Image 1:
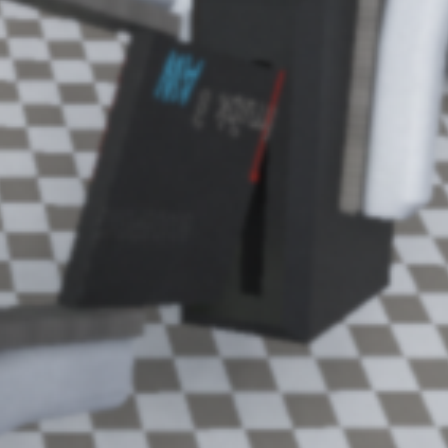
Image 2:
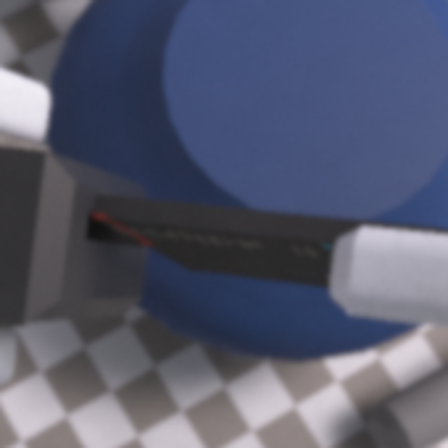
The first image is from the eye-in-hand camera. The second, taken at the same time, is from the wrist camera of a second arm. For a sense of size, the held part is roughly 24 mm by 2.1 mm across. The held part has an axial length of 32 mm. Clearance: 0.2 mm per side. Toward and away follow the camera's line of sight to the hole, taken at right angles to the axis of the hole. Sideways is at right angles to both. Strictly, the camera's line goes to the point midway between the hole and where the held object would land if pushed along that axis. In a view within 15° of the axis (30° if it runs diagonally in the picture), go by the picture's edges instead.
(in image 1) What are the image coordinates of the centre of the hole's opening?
[255, 179]
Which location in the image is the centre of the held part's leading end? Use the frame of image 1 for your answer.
[244, 185]
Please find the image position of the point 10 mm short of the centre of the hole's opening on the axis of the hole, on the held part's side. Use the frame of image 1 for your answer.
[215, 197]
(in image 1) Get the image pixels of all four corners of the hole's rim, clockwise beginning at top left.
[248, 59], [272, 61], [262, 297], [239, 293]
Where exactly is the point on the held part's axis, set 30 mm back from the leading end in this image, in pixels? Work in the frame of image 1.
[114, 169]
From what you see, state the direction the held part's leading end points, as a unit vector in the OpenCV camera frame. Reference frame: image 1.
[0.46, 0.05, 0.88]
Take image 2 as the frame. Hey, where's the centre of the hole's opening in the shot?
[117, 231]
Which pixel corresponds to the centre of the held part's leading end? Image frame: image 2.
[145, 235]
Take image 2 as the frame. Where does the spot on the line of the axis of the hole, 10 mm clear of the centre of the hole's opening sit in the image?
[218, 244]
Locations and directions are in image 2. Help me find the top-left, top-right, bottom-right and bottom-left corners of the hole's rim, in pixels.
[88, 211], [145, 224], [142, 248], [84, 239]
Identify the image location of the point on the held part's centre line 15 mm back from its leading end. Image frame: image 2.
[293, 252]
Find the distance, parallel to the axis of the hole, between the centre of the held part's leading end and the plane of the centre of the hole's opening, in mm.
2.7 mm
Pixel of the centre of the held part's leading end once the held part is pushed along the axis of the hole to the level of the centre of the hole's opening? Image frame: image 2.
[118, 231]
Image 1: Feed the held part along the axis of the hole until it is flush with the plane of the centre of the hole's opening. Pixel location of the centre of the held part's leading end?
[255, 181]
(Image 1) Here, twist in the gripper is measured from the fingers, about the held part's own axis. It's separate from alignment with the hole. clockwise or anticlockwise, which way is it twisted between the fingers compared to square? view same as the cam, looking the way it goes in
clockwise
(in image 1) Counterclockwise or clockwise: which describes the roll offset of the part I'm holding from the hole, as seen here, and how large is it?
Clockwise, 9.4°.
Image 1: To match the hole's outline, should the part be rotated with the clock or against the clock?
against
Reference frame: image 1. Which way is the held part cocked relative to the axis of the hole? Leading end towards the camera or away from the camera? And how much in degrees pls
Away, 6.5°
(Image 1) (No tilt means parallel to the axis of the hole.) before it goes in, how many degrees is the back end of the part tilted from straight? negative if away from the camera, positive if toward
+6.5°
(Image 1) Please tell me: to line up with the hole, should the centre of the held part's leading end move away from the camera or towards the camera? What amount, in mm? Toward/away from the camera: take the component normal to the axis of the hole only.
Towards, 0.1 mm
